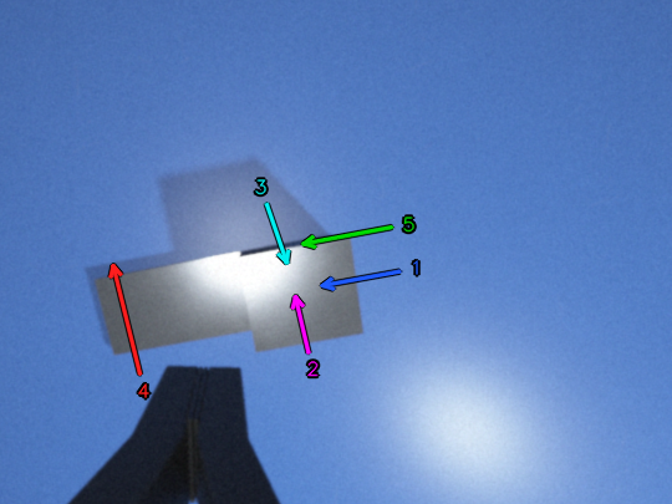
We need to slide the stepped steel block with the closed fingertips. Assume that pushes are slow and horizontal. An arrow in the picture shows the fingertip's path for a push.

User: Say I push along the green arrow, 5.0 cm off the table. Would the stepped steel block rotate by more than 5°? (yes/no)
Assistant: yes
